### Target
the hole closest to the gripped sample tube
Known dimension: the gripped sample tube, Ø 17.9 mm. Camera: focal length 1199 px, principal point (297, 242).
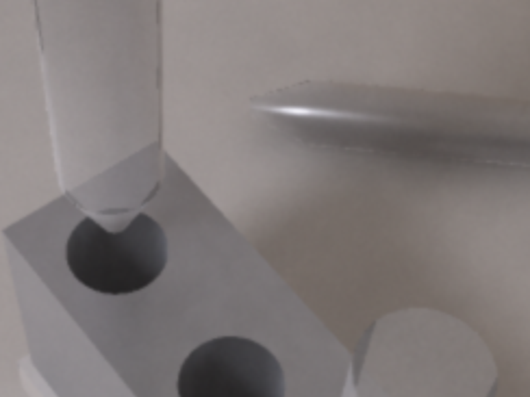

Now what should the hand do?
It's lined up and straight, so slide it straight in.
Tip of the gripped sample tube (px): (114, 222)
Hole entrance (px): (117, 250)
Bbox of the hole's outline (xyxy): [65, 208, 168, 294]
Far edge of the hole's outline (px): (114, 208)
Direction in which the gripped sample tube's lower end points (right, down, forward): [-0.09, 0.53, 0.84]
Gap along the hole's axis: 9.7 mm
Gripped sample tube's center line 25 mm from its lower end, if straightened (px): (107, 137)
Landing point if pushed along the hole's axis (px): (117, 250)
